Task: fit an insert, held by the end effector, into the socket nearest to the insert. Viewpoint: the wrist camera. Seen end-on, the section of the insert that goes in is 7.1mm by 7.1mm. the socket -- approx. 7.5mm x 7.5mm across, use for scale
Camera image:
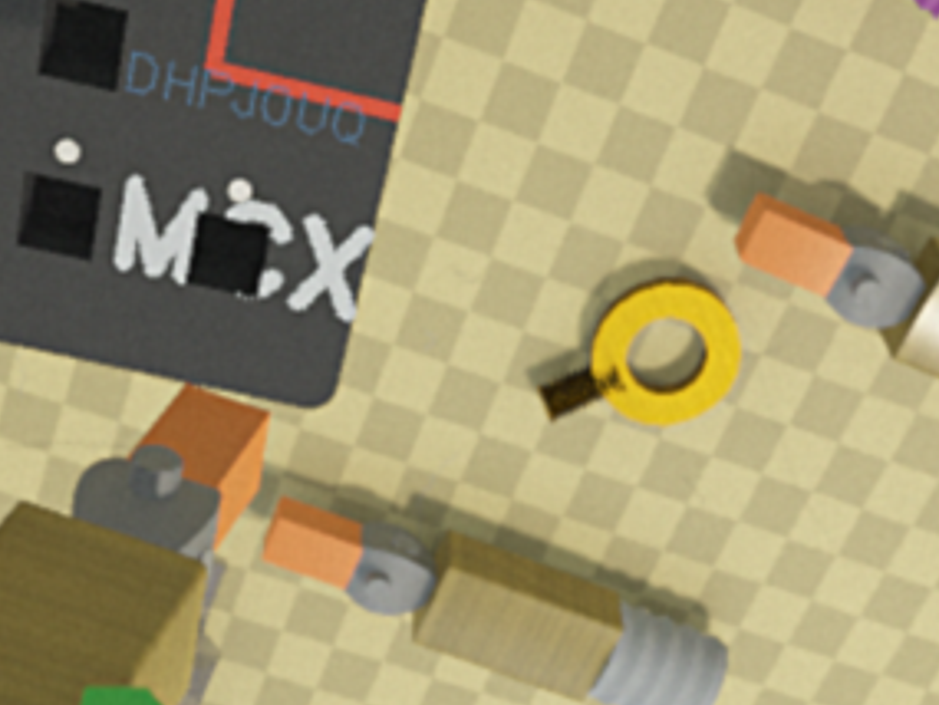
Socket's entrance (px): (228, 255)
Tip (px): (223, 434)
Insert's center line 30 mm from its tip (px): (73, 640)
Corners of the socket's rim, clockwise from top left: (196, 209), (273, 226), (258, 299), (183, 283)
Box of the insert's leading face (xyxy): [175, 380, 273, 487]
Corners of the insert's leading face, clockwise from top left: (186, 380), (273, 409), (259, 487), (175, 458)
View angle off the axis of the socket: 21 degrees
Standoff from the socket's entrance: 45.4 mm
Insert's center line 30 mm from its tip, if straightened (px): (192, 630)
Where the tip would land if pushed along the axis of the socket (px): (255, 230)

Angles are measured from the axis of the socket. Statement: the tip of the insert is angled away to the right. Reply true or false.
true

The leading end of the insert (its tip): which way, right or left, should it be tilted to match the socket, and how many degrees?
Left, 15°

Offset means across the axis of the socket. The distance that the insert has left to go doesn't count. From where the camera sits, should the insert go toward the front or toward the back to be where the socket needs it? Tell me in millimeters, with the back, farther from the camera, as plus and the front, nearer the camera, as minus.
+3.0 mm

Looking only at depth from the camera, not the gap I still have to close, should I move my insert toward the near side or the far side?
Toward the far side.

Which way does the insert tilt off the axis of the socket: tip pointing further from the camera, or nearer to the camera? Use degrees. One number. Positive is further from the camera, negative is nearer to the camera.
-6

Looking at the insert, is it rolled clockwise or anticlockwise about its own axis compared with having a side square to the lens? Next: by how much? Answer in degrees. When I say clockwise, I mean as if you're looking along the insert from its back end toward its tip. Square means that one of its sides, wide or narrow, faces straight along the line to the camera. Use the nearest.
Anticlockwise, 23 degrees
